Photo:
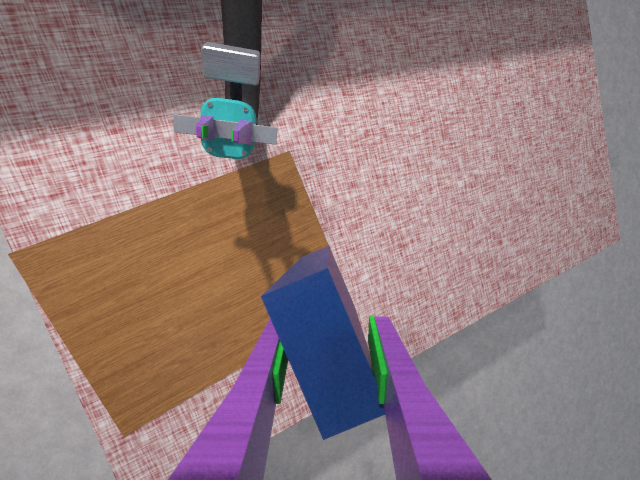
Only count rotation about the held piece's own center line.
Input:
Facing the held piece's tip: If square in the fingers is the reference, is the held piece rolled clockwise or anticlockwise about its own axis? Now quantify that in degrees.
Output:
clockwise, 23.0°
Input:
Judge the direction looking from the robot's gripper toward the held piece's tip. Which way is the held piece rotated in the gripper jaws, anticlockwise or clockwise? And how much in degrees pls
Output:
anticlockwise, 23.0°
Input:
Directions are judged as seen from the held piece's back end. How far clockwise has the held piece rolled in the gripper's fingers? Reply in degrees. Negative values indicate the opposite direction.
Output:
-23.0
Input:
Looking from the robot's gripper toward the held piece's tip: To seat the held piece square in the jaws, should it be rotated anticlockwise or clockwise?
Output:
clockwise
